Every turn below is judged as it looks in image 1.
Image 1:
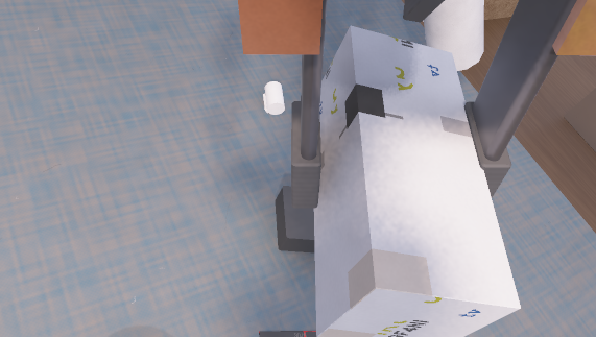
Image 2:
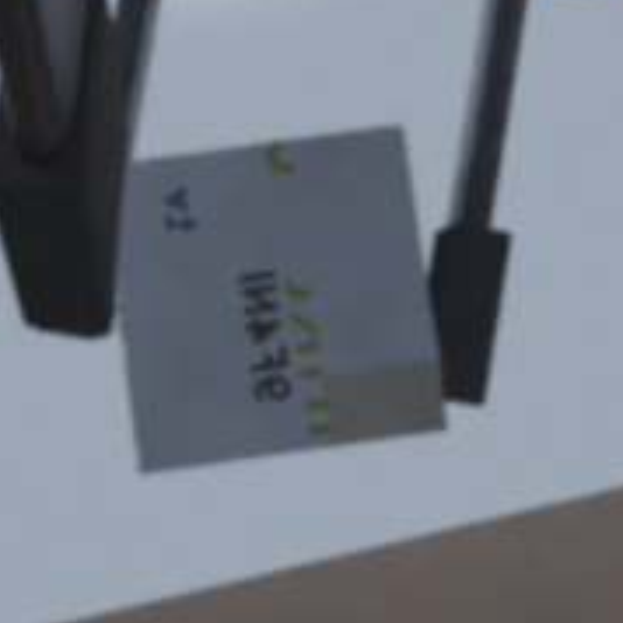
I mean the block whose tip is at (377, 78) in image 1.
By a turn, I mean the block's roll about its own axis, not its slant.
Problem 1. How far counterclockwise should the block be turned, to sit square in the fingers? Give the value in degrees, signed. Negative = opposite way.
17.7
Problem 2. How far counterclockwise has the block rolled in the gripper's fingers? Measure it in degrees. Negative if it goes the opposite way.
-17.7
